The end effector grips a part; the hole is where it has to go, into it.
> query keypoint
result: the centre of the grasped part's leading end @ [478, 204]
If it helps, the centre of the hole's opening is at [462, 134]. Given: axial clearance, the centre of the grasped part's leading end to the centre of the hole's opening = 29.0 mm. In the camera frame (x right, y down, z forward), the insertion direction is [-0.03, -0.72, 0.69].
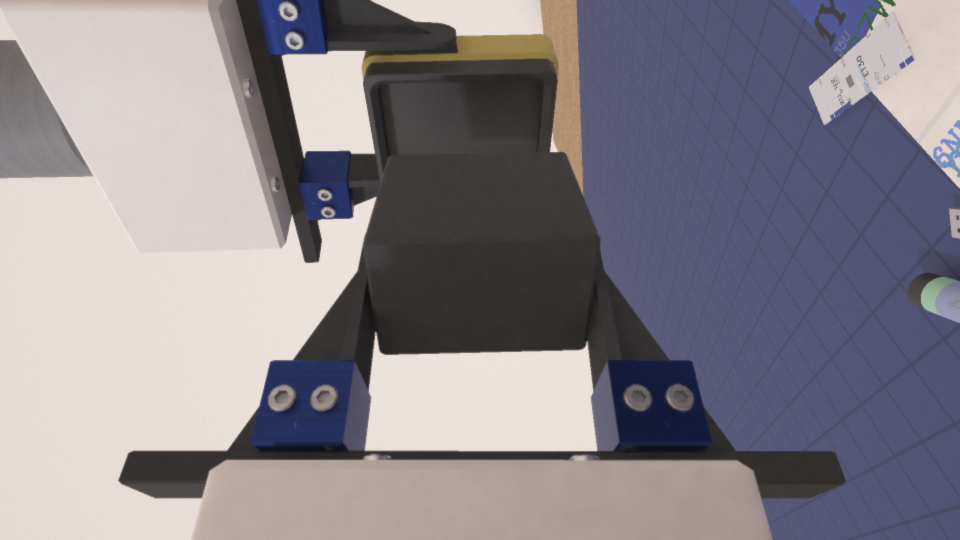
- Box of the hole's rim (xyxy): [375, 83, 545, 179]
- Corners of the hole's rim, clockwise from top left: [375, 87], [545, 83], [537, 175], [389, 179]
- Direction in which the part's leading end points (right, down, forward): [-0.02, -0.56, 0.82]
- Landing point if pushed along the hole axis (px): [475, 148]
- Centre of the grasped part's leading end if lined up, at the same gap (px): [463, 191]
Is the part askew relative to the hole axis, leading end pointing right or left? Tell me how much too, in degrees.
Right, 0.3 degrees
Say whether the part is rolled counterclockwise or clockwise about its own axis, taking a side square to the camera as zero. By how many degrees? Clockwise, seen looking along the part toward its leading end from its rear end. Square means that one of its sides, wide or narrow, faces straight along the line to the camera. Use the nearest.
Clockwise, 1.6 degrees
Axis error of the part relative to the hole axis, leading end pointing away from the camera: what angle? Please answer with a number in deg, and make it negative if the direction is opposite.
11.7
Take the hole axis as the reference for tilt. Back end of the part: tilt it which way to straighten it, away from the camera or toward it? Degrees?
Away from the camera, 11.7°
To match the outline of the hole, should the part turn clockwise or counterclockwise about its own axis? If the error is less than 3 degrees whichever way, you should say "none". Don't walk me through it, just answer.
none
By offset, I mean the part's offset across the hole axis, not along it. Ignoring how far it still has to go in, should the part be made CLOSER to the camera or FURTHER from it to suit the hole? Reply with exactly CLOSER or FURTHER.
CLOSER
